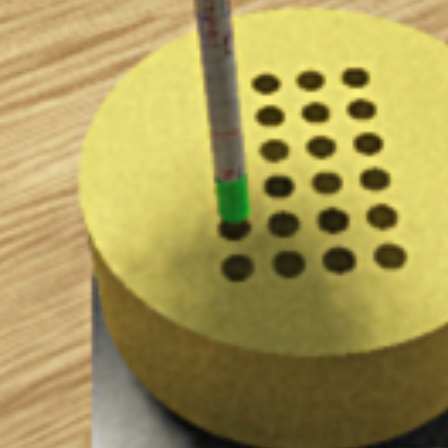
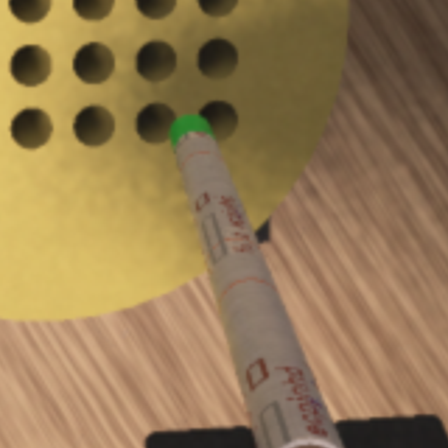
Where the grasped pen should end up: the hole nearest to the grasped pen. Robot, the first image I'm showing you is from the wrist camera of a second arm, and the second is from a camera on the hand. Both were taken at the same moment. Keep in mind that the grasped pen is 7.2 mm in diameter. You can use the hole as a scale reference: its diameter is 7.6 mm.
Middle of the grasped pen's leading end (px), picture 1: (234, 215)
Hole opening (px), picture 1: (234, 227)
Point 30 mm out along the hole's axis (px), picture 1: (229, 138)
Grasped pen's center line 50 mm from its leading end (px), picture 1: (213, 16)
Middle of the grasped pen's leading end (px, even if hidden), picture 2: (190, 132)
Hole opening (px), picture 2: (156, 123)
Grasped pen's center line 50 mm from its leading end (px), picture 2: (224, 232)
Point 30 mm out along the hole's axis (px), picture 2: (209, 165)
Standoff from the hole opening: 8.9 mm
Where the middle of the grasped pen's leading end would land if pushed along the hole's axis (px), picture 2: (175, 121)
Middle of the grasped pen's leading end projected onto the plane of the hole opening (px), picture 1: (235, 239)
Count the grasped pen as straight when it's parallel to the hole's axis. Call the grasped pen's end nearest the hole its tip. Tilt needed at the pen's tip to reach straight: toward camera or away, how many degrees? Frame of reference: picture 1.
Away, 12°
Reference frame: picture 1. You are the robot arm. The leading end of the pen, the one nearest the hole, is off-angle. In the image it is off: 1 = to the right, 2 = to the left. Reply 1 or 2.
1
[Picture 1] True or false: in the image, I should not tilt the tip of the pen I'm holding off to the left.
False
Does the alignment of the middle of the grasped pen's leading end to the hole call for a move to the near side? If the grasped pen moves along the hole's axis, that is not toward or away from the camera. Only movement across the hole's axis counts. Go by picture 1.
No
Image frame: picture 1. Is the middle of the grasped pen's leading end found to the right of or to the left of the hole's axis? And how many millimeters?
Right, 0.3 mm
